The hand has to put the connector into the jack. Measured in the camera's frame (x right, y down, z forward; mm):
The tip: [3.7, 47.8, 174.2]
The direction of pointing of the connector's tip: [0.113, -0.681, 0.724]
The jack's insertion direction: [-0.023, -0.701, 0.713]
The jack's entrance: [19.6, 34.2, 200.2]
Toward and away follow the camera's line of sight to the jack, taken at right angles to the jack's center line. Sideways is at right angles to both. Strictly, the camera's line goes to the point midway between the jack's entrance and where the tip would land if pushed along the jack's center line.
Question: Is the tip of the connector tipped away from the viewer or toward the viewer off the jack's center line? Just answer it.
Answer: away
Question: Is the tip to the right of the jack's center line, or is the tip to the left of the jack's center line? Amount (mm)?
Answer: left, 15.7 mm
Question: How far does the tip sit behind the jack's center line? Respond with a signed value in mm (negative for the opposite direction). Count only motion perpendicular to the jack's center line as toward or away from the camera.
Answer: -10.0
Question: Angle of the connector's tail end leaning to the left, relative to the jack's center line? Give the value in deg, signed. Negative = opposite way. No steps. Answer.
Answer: 8
